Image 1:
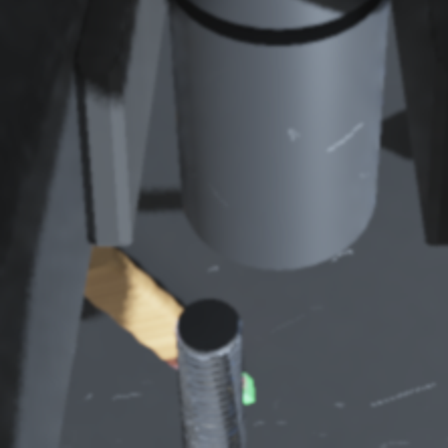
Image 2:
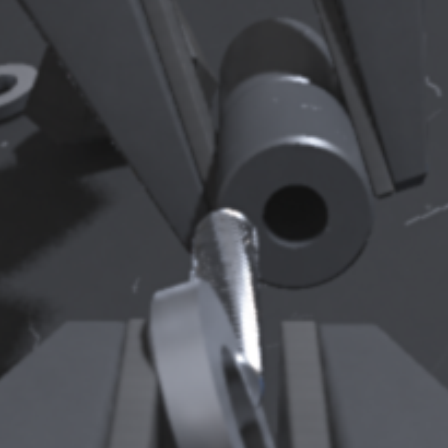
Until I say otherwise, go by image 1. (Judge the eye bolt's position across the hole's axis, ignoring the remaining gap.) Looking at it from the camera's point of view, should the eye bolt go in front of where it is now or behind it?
behind
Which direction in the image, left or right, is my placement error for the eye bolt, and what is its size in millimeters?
Left, 5.2 mm
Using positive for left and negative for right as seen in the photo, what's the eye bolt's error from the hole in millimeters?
+5.2 mm
